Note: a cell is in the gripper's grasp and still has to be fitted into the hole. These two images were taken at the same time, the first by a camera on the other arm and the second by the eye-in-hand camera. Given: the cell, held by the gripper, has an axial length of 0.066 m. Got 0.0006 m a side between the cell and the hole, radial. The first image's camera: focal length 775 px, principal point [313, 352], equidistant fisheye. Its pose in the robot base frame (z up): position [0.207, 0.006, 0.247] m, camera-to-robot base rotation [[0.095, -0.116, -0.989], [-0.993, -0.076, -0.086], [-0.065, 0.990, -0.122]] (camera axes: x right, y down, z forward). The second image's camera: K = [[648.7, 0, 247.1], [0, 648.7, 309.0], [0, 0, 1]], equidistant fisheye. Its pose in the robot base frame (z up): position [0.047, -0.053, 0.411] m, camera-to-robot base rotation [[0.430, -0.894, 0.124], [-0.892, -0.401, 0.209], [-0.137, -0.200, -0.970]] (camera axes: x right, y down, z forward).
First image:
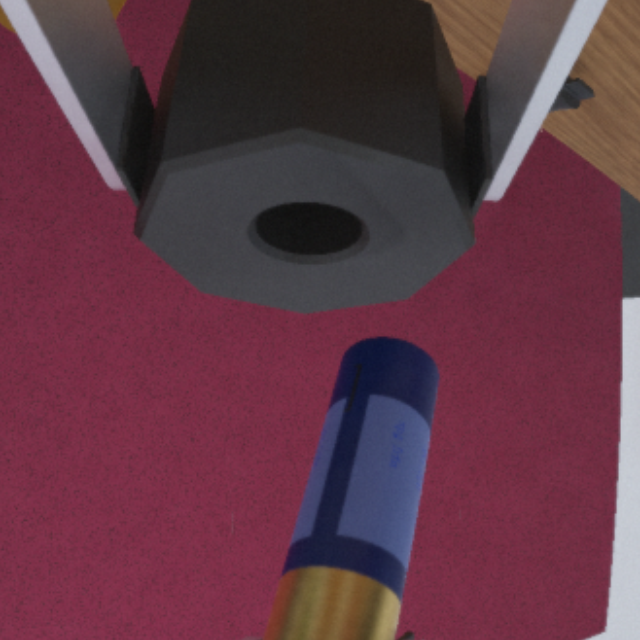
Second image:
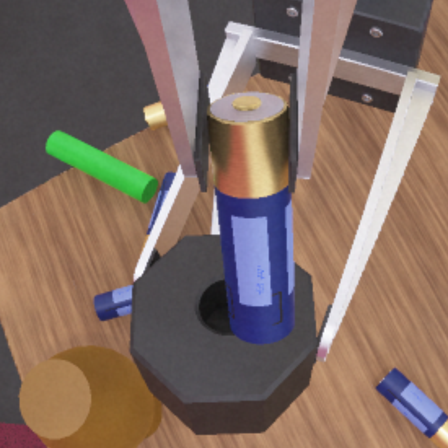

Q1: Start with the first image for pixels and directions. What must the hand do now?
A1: Swing the cell's tail end 10° right and 22° farther from the camera, pivoting on its tip. Move the cell 15 mm left and 12 mm closer to the camera. Then slide it straight in.
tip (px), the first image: [390, 371]
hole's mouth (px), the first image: [308, 235]
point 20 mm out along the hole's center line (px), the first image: [303, 337]
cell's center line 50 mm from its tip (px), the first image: [333, 620]
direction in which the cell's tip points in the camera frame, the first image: [0.22, -0.71, 0.67]
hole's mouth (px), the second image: [228, 303]
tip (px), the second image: [262, 322]
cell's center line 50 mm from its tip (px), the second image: [251, 164]
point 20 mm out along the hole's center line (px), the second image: [225, 274]
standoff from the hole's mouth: 21 mm
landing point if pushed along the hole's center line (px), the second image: [262, 350]
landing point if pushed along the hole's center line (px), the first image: [389, 268]

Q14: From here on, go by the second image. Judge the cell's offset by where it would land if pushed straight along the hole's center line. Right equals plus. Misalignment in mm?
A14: 10 mm

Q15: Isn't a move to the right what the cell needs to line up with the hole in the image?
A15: No
